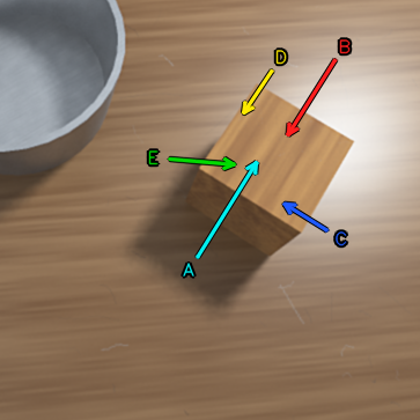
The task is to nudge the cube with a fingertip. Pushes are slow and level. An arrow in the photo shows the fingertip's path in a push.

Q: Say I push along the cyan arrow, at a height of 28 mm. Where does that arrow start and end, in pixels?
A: From (197, 256) to (256, 163)

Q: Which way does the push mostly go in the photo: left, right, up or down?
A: up

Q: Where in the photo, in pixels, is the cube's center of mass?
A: (263, 173)

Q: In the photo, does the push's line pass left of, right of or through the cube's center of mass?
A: Left of it

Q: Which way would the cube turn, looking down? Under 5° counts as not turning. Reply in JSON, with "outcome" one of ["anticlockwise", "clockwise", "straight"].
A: {"outcome": "clockwise"}
